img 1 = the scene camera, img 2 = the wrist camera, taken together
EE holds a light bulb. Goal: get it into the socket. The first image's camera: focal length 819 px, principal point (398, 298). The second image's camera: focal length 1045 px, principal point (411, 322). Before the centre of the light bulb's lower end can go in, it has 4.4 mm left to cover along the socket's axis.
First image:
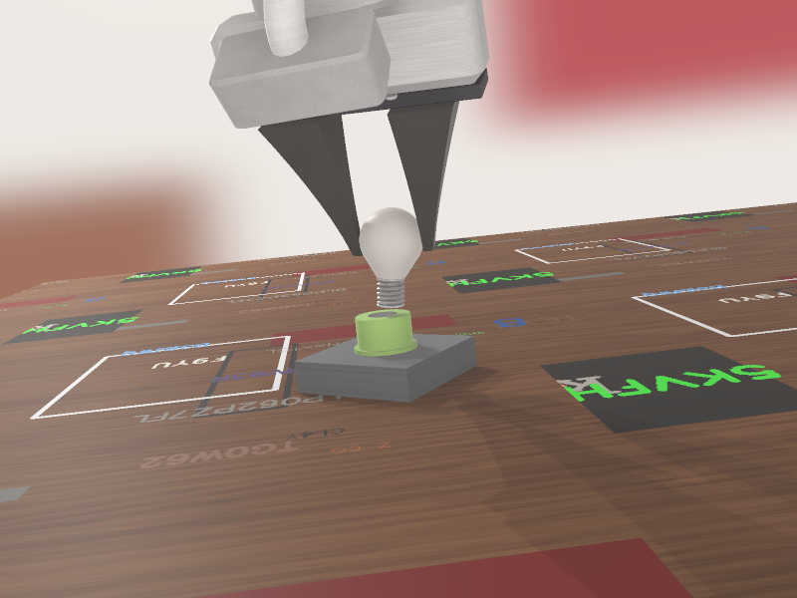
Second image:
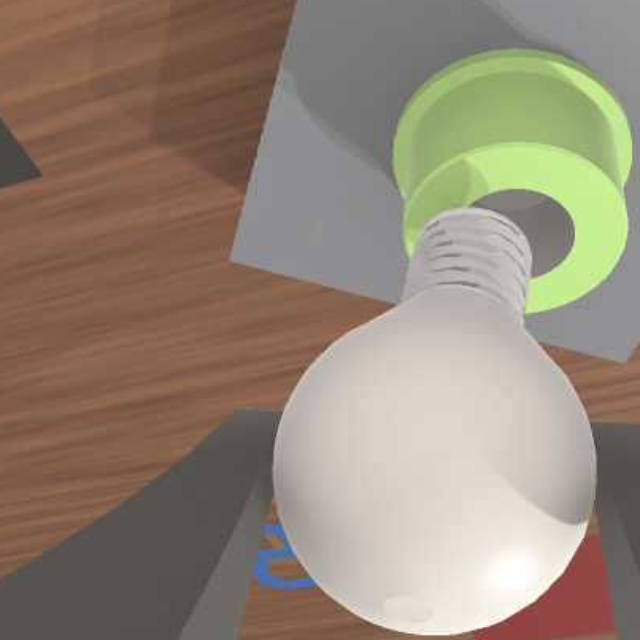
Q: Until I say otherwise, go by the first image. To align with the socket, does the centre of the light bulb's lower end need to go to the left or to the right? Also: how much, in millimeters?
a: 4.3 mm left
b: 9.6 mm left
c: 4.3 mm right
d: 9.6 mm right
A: a
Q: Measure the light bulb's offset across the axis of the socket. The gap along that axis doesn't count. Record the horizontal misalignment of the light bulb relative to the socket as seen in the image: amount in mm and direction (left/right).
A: 4.3 mm right
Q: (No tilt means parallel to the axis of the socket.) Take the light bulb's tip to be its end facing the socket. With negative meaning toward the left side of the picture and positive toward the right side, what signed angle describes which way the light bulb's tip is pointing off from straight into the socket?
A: -6.4°
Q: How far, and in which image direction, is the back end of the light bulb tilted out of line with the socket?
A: 6.4° to the right
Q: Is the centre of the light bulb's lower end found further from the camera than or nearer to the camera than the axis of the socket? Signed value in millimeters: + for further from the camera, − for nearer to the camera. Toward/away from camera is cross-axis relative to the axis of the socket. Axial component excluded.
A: -2.9
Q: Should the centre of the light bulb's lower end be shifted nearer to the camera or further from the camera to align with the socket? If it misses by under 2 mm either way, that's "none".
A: further
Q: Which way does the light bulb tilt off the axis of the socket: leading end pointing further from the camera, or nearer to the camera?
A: further
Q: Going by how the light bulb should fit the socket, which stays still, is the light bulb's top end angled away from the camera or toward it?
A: The top end is angled 1.9 degrees toward the camera.
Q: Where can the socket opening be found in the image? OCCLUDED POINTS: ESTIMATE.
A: (382, 314)
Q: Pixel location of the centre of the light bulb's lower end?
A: (390, 305)
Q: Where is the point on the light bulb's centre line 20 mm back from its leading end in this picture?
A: (391, 264)
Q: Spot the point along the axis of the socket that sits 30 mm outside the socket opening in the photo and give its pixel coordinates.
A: (376, 253)
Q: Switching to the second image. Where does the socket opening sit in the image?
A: (514, 236)
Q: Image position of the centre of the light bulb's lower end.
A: (473, 250)
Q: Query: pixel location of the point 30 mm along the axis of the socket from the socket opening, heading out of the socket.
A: (521, 430)
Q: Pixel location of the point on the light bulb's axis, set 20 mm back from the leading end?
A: (450, 376)
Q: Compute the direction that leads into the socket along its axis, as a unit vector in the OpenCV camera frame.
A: [0.04, -0.71, 0.70]
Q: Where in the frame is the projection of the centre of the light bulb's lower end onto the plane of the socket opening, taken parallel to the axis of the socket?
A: (473, 225)
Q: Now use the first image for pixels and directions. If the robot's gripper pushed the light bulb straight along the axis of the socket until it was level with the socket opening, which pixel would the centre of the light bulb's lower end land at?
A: (391, 314)
